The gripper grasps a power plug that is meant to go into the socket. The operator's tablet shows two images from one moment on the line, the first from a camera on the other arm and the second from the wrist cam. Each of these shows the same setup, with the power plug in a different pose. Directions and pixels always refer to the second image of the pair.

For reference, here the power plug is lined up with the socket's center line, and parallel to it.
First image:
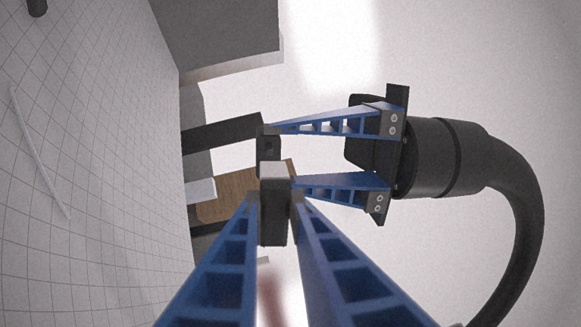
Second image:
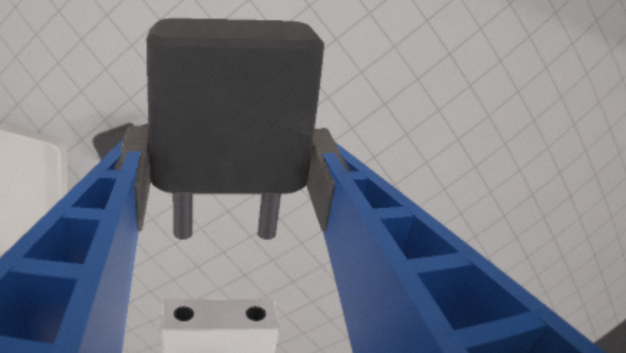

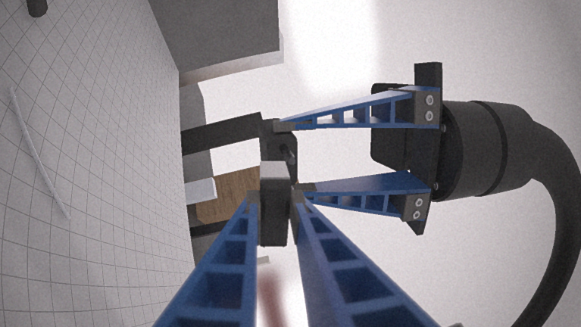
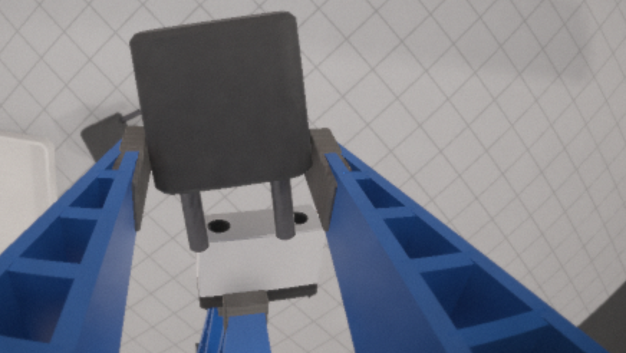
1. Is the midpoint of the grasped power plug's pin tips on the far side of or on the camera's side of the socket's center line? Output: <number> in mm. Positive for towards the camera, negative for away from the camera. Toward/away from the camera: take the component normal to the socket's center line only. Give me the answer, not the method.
10
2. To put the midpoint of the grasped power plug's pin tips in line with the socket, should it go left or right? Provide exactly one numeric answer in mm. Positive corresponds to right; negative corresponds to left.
3
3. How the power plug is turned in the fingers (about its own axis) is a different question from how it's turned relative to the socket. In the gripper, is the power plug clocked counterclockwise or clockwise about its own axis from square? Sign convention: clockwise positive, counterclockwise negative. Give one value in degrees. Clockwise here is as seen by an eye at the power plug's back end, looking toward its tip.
1
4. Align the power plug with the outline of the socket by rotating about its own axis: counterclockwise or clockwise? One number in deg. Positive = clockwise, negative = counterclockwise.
-5
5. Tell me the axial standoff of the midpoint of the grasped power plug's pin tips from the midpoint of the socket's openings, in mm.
2 mm

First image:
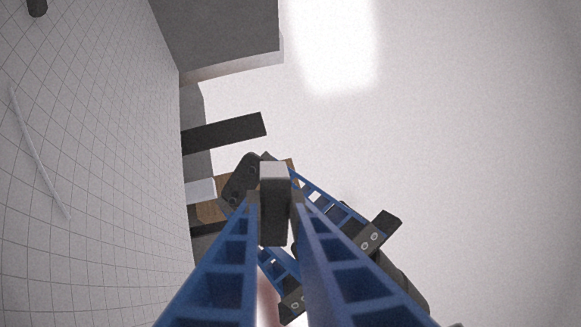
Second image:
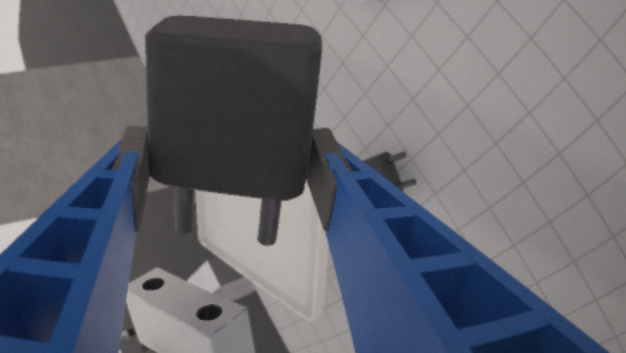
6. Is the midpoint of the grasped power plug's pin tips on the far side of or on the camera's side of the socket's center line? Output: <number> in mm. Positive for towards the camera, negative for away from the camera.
-7
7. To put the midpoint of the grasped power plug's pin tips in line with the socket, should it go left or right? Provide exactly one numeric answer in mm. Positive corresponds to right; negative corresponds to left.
-13
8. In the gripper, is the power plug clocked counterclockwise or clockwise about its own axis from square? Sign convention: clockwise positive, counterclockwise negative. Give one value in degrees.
13
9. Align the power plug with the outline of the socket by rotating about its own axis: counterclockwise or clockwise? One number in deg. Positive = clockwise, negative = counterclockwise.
33
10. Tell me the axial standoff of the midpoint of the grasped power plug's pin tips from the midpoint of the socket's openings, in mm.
9 mm
